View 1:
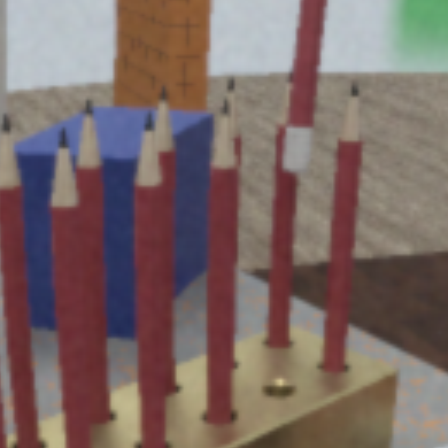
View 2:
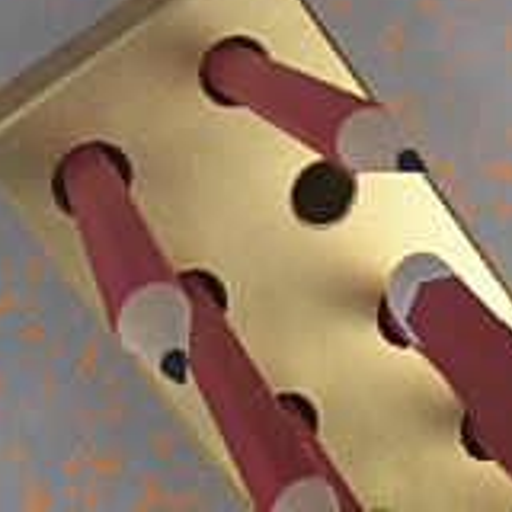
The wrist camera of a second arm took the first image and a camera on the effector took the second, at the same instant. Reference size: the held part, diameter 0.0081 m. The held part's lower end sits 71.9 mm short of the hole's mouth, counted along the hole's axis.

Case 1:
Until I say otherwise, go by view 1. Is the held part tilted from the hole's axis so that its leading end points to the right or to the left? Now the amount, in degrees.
2.3 degrees left
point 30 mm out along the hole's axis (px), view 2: [373, 230]
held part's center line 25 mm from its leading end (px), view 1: [303, 92]
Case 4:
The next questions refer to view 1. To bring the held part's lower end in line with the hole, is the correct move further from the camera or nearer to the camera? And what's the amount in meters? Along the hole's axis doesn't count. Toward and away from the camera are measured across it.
0.007 m nearer
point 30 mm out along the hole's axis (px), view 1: [282, 305]
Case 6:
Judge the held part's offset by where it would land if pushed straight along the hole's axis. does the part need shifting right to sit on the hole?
no
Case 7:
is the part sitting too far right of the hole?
yes
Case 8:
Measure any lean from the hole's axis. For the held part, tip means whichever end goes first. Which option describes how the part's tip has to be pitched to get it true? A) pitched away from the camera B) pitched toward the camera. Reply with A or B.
A
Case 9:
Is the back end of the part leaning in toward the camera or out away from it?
away
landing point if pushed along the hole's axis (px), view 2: [286, 180]
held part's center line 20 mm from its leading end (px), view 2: [451, 324]
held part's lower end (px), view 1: [294, 172]
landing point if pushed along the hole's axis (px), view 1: [284, 379]
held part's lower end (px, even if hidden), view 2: [419, 286]
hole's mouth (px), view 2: [324, 193]
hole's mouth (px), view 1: [279, 389]
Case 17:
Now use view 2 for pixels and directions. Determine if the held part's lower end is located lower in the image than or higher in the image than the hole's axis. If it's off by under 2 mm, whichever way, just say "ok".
higher
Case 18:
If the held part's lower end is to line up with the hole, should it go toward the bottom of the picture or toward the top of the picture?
down
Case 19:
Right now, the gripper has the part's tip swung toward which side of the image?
Right
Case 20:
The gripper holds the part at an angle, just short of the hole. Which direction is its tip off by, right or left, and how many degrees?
Right, 8.7 degrees
